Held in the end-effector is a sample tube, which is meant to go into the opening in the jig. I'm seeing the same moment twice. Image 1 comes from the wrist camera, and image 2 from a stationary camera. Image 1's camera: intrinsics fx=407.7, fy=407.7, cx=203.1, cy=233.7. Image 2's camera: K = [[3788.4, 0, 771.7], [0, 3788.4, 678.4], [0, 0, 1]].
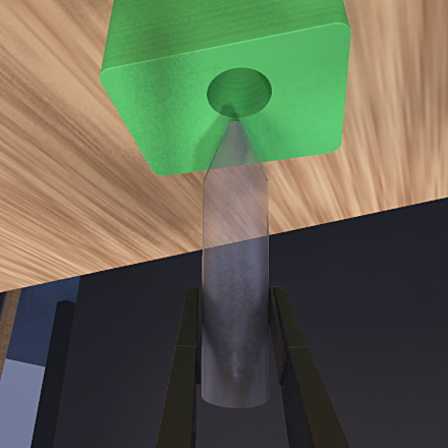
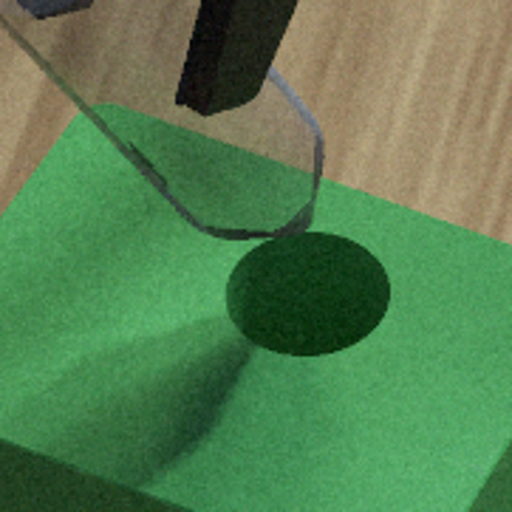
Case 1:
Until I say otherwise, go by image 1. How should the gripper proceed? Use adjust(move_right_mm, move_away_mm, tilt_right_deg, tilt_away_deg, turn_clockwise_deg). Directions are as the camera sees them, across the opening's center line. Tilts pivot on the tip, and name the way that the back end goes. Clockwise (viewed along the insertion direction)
adjust(1.7, 0.5, 2, -25, 0)
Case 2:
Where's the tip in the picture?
(235, 123)
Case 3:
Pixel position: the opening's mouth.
(239, 94)
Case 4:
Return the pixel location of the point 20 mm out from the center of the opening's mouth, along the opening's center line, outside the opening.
(241, 138)
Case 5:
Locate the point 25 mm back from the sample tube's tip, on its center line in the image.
(235, 197)
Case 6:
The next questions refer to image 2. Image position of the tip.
(294, 217)
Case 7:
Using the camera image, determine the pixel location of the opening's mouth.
(307, 293)
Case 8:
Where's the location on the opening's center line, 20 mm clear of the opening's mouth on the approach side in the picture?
(299, 195)
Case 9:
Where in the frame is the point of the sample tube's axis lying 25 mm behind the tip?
(231, 146)
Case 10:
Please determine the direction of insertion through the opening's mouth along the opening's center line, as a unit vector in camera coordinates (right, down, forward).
[-0.04, 0.58, 0.82]
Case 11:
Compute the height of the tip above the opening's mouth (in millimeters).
14.1
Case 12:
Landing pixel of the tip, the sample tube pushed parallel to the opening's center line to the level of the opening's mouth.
(300, 285)
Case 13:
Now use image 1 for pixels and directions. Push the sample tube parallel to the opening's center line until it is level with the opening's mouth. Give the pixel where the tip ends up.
(234, 93)
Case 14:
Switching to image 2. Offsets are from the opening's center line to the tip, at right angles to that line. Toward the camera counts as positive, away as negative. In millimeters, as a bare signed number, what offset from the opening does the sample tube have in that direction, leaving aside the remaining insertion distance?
-1.5
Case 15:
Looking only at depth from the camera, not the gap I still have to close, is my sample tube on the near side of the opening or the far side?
It's on the far side.
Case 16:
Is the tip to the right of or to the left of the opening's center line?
Left
